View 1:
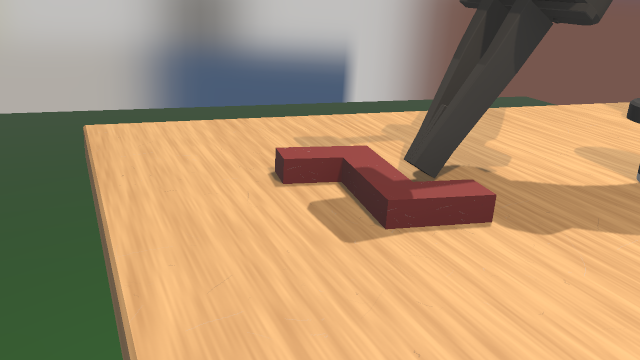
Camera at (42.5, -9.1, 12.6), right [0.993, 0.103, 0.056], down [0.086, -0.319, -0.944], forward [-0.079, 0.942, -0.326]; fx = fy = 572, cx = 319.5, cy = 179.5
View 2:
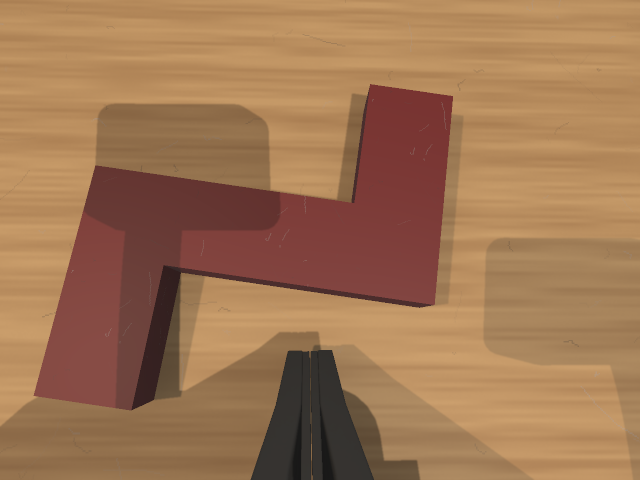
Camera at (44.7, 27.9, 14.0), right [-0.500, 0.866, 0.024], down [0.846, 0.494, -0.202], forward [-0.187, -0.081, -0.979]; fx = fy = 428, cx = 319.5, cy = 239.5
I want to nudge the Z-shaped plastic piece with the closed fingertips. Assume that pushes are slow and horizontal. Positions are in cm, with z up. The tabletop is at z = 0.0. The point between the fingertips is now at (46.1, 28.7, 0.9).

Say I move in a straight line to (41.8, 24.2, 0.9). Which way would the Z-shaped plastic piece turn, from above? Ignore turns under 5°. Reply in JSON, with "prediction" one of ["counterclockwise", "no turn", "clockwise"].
{"prediction": "counterclockwise"}

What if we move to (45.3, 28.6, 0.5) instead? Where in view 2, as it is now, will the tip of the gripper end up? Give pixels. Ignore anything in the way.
(319, 356)

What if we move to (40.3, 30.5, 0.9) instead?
(450, 245)
